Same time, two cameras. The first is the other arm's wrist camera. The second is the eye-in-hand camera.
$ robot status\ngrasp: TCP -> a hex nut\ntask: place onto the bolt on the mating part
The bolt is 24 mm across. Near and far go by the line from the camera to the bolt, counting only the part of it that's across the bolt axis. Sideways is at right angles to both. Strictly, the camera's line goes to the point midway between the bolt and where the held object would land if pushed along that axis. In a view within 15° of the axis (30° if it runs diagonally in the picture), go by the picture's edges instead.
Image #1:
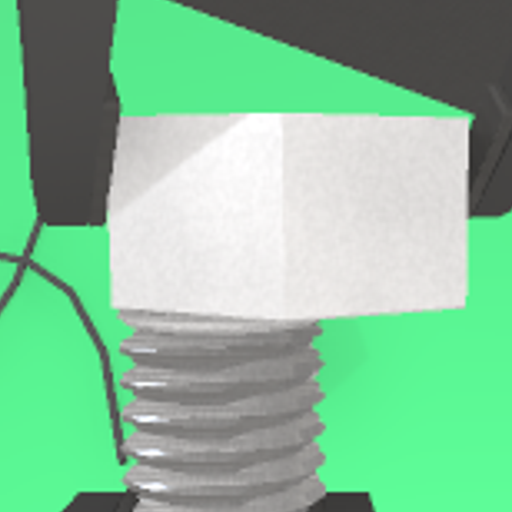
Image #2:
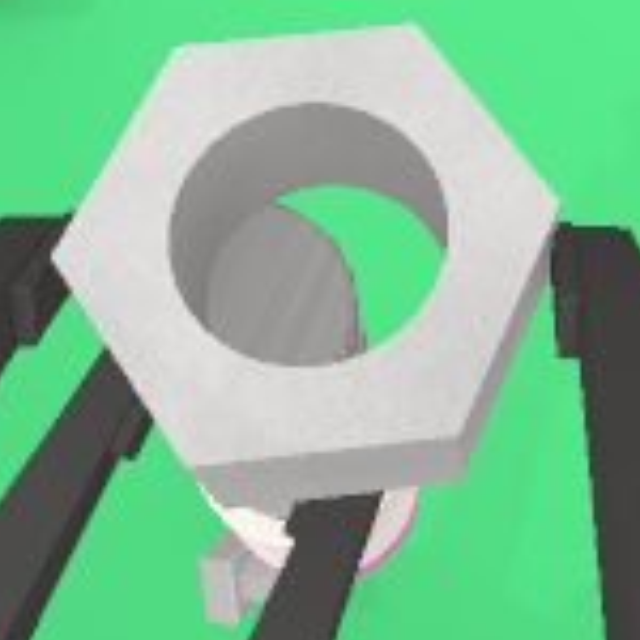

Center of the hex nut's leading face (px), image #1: (294, 297)
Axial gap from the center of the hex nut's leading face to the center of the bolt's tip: 0.2 mm
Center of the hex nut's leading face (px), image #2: (329, 299)
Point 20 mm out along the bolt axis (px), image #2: (203, 237)
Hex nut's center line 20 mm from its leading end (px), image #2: (309, 231)
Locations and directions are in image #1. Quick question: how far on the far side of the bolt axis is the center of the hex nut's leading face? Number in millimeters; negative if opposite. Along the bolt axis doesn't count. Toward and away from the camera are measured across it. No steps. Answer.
3.4
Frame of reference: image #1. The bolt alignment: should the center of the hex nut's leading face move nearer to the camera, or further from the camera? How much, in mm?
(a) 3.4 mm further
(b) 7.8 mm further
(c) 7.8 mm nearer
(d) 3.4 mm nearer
d
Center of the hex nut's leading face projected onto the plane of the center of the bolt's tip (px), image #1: (294, 299)
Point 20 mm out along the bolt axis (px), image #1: (217, 125)
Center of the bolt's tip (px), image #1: (221, 303)
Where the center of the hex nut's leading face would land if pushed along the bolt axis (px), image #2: (330, 300)
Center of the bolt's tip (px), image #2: (237, 305)
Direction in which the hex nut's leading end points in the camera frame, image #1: [0.00, 0.98, 0.18]
